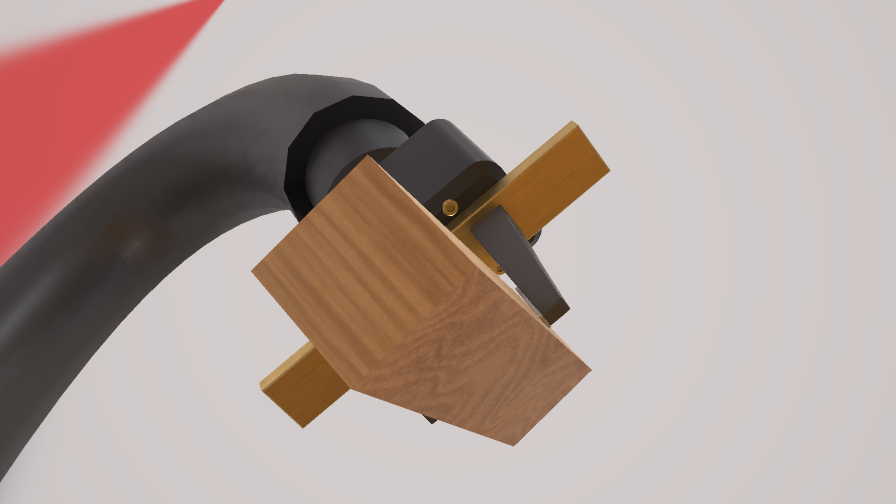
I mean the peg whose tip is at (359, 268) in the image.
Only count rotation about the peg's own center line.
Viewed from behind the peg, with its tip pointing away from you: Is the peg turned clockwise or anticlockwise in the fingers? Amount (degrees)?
clockwise, 4 degrees
